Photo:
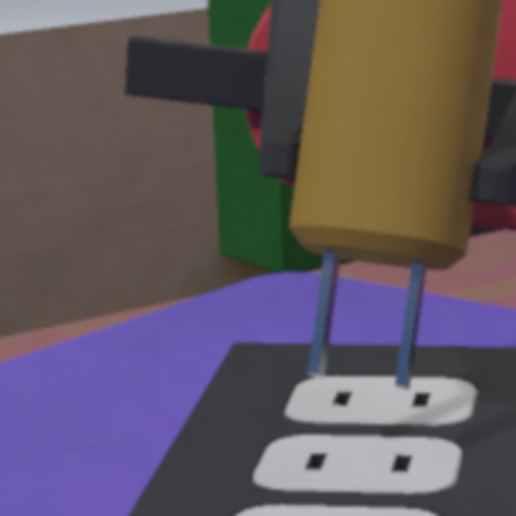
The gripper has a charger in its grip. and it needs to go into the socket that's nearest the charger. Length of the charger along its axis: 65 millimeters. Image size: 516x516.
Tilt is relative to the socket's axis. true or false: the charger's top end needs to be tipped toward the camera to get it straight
true

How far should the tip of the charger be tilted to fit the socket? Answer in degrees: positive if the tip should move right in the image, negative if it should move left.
+9°
